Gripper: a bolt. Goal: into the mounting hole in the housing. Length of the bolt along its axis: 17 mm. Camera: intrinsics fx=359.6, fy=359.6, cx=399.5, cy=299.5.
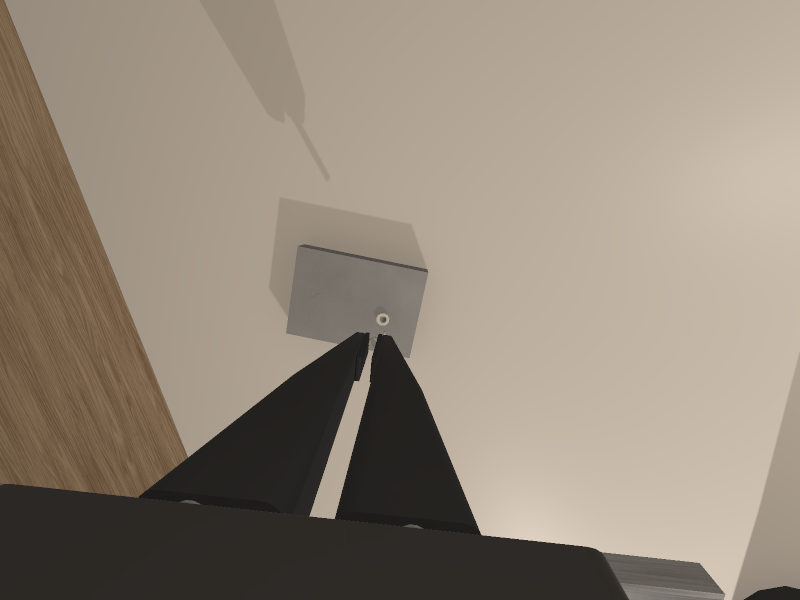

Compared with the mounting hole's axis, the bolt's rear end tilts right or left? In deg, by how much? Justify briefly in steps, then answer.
Tip at (383, 333)
10 mm back along its center line: (377, 338)
If it were straight, that would be at (381, 339)
The difference has a component of 4.5 px left
At about 2.08 px/mm, that's 4.5 / 2.08 = 2.2 mm
Its rear end leans asin(2.2 / 10) = 13° that way, so its tip points right
Answer: 13° left
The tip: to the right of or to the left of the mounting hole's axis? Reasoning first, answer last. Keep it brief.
Tip at (383, 333), mounting hole at (382, 319)
Gap along the axis ≈ 23.9 mm
Pushed straight in, it lands at (386, 320)
Its miss has a component of 3.9 px right
Scale that way ≈ 1.75 px/mm
Offset = 3.9 / 1.75 = 2.2 mm
Answer: right
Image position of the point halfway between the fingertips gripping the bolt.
(373, 343)
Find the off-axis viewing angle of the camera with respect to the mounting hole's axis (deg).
17
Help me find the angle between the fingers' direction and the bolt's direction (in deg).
13
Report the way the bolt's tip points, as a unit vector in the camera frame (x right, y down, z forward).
[0.25, -0.19, 0.95]
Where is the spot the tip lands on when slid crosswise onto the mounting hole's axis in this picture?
(379, 332)
